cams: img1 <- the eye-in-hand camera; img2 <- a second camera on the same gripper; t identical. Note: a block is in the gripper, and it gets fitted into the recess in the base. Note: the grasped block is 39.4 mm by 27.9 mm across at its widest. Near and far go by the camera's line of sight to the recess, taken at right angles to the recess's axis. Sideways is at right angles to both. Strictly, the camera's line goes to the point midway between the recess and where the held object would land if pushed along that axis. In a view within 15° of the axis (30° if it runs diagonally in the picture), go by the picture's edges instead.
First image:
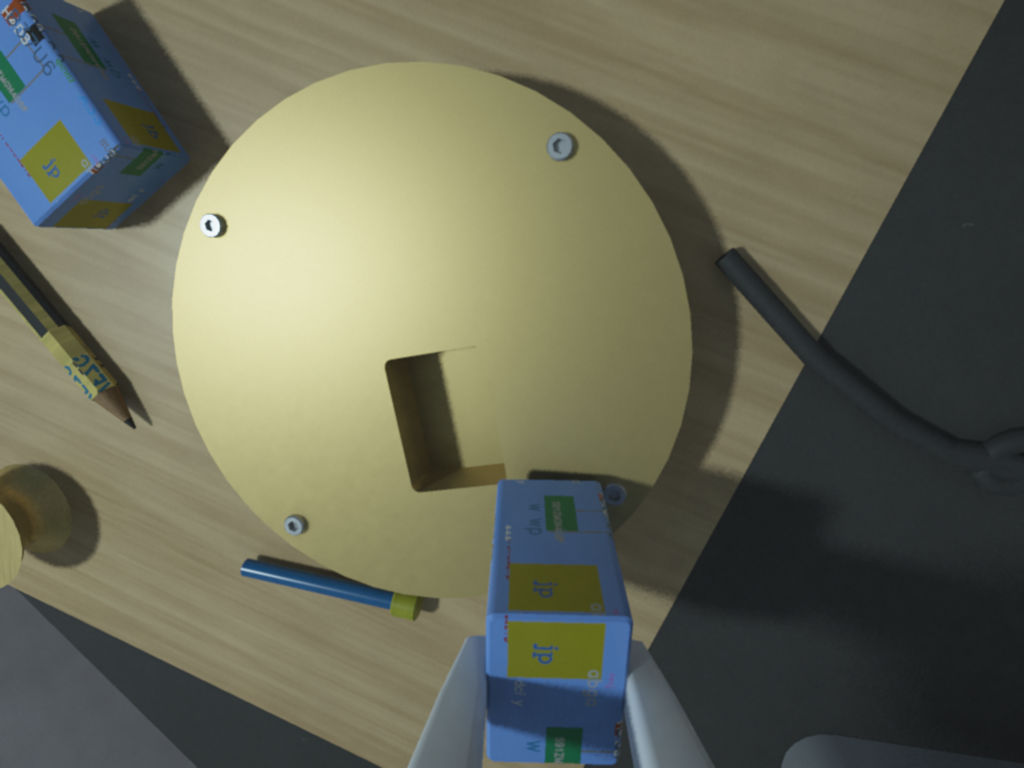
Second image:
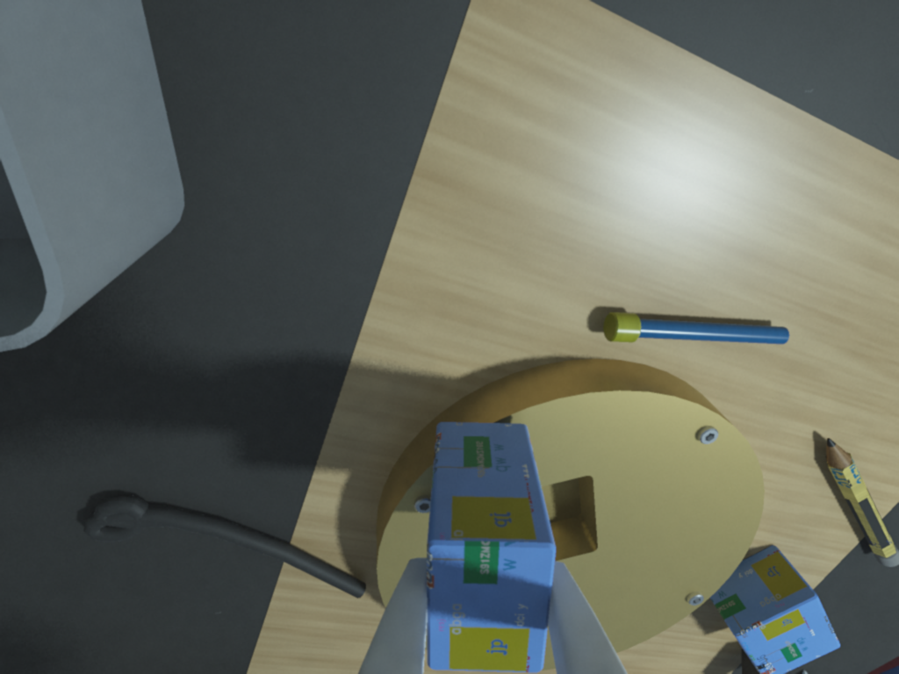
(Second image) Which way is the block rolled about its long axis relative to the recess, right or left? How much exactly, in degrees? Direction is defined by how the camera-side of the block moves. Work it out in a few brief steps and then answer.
Across its leading end, its midline runs from (439, 474) to (521, 476)
Matched to the recess, that would run from (439, 481) to (521, 469)
So it's rolled about 12° right
Answer: right, 12°
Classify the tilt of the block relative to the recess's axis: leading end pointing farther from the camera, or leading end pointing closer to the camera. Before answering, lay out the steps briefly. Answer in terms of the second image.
Leading end at (480, 475)
50 mm back along its center line: (487, 607)
If it were straight, that would be at (520, 624)
The difference has a component of 22.0 px closer to the camera
At about 2.62 px/mm, that's 22.0 / 2.62 = 8.4 mm
Its tail end leans asin(8.4 / 50) = 10° that way, so its leading end points farther from the camera
Answer: farther
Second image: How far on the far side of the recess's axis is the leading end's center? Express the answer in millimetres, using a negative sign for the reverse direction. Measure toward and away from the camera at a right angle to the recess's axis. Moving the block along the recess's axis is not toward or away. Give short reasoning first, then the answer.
The second image: leading end at (480, 475), recess at (557, 523)
The first image: leading end at (547, 540), recess at (445, 422)
Let g be the gap along the axis, d the offset away from the second image's camera, and s the offset to the right in the second image
s ≈ -19.4 mm
In the second image it looks -21.6 mm out along the axis: 0.78 g + 0.62 d + 0.04 s = -21.6
In the first image it looks 43.7 mm across the axis (right is positive): -0.87 d - 0.49 s = 43.7
Solving: g = 4.5 mm, d = -39.3 mm
Answer: -39.3
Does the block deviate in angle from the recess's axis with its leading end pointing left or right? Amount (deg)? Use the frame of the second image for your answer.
right, 6°
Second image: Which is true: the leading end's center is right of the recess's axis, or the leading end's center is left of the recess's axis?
left
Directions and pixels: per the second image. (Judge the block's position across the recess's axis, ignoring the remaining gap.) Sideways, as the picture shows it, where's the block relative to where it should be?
Too far left
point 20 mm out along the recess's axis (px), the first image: (423, 445)
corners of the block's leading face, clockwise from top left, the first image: (500, 480), (598, 482), (590, 595), (499, 593)
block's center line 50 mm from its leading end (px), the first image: (555, 690)
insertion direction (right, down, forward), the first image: [0.18, -0.23, 0.96]
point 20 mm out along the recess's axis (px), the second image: (576, 571)
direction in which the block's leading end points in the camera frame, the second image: [0.02, -0.35, 0.94]
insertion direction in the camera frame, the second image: [-0.14, -0.47, 0.87]
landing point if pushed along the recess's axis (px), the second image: (477, 465)
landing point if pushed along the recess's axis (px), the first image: (548, 532)
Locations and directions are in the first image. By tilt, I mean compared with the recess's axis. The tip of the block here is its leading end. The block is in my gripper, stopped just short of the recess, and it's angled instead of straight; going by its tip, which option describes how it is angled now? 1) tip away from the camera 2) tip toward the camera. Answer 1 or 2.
2
